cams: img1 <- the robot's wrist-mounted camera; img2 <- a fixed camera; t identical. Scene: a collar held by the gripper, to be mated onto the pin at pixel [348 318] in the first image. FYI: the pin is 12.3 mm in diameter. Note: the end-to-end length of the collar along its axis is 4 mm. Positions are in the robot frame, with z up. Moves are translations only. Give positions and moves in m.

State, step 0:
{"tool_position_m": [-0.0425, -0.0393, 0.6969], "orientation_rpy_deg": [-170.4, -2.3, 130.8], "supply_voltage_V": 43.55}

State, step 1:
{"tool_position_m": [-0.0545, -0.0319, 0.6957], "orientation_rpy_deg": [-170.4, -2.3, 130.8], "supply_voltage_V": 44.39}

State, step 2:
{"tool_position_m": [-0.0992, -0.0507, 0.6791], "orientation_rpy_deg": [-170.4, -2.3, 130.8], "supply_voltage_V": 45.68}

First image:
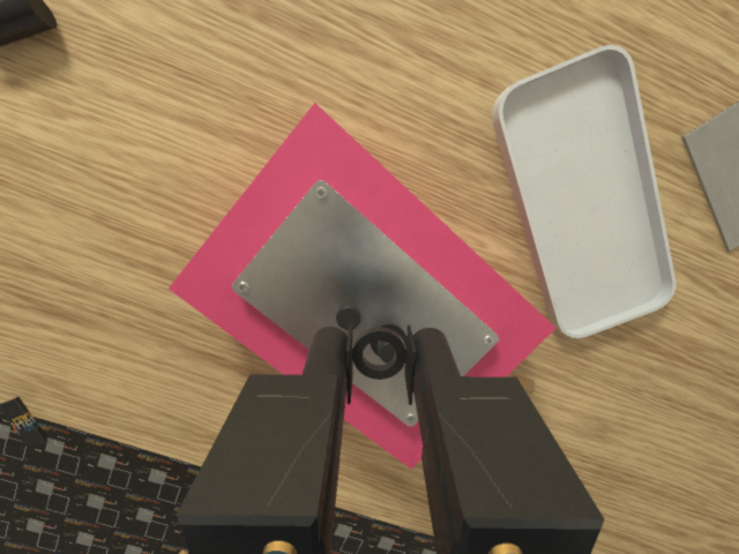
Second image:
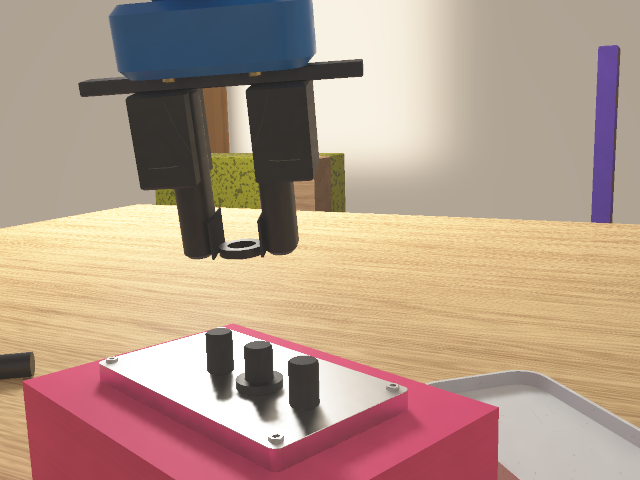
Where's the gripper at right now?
[-0.0992, -0.0507, 0.6791]

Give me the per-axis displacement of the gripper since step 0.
[-0.0567, -0.0114, -0.0178]
